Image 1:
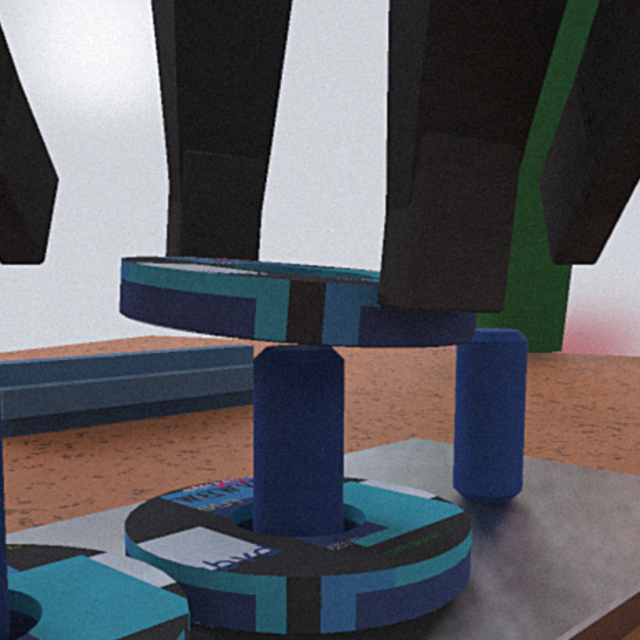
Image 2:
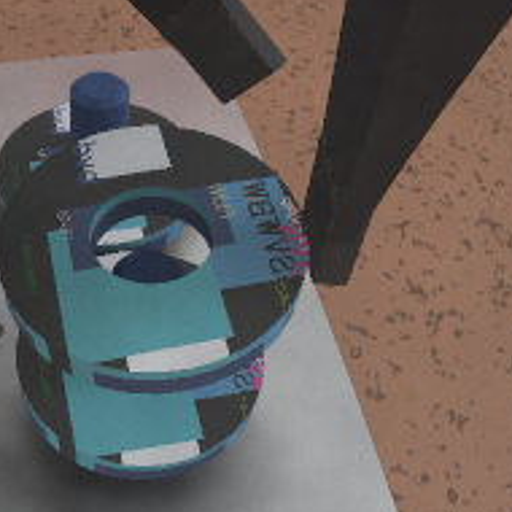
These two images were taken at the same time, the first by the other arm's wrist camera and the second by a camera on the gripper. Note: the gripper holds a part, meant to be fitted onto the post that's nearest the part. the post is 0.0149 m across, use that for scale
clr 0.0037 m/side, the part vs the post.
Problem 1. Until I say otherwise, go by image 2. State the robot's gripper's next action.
Tilt the part's upper end 4° right and 2° to the far side, pivoting on its bottom. Then push it straight on.
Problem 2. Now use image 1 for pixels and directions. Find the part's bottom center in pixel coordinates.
(297, 321)
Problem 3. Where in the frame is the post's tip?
(298, 347)
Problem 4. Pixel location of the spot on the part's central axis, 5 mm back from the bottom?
(299, 290)
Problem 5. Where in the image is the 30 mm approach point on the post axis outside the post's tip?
(299, 157)
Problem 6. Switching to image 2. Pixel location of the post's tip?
(149, 273)
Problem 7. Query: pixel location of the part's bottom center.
(152, 259)
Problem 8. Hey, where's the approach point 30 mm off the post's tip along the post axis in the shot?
(161, 161)
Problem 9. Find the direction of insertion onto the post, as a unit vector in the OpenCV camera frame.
[-0.08, 0.49, 0.87]
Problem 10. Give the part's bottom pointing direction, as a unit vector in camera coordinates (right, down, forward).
[0.00, 0.46, 0.89]
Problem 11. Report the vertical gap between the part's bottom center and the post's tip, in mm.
4.1 mm
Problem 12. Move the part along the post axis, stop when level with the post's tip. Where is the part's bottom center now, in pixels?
(150, 273)
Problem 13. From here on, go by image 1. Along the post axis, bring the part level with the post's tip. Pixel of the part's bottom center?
(297, 347)
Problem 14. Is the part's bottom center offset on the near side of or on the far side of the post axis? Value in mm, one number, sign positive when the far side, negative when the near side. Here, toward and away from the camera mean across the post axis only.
0.2
